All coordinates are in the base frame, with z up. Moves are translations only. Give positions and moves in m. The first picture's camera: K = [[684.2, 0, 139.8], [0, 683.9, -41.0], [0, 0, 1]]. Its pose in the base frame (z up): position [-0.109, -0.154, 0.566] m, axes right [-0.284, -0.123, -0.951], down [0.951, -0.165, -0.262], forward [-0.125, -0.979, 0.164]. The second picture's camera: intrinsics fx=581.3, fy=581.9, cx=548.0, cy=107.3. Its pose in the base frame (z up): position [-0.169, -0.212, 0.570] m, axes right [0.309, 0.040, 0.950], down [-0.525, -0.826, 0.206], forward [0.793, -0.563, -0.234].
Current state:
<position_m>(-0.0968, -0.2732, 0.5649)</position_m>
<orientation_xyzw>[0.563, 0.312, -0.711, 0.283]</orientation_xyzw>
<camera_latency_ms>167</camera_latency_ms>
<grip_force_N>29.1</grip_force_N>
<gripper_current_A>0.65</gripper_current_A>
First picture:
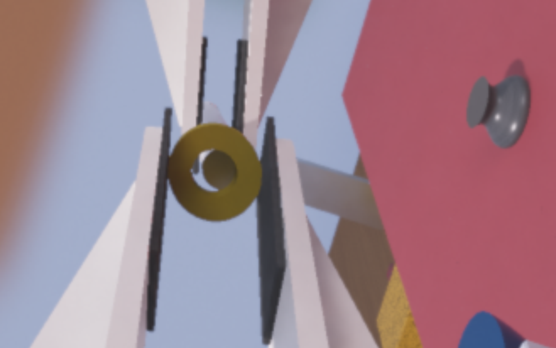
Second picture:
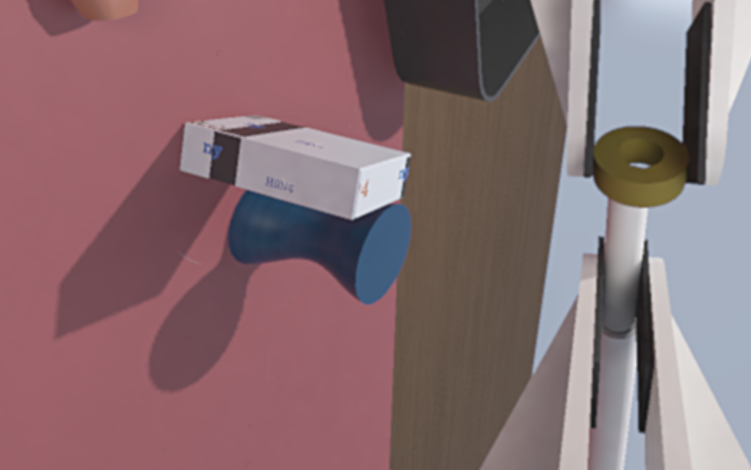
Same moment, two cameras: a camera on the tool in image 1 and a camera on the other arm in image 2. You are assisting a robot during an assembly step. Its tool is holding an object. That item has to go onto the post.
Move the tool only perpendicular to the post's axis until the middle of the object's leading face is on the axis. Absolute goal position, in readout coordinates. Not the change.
(-0.0970, -0.2733, 0.5635)
